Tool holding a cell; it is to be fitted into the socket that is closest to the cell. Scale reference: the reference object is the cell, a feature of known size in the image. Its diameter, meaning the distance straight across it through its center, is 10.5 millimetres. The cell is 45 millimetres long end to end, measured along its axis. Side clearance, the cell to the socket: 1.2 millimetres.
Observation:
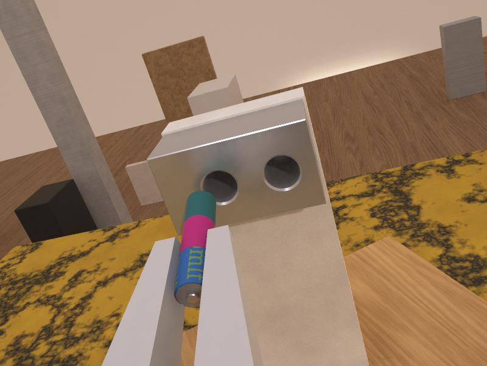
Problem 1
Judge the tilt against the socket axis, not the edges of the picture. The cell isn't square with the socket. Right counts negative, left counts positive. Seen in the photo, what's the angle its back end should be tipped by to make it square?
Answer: 8°

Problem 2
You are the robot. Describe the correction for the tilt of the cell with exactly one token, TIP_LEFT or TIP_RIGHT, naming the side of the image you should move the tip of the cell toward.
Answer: TIP_RIGHT

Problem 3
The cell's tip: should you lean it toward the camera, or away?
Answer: away

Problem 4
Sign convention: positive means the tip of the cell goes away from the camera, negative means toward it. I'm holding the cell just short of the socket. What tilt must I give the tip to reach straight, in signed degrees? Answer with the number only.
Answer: 6

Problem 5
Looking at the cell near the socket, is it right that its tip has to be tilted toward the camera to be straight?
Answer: No

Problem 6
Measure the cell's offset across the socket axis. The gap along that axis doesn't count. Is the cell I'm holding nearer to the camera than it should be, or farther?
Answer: It's farther than it should be.

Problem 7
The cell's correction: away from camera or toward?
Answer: Toward the camera.

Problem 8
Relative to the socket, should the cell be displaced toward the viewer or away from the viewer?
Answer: Toward the viewer

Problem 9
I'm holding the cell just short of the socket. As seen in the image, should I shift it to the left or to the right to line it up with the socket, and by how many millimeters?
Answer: To the right, 4.7 mm

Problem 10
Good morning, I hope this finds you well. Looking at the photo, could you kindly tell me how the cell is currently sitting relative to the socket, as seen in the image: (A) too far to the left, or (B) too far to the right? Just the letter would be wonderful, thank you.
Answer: A
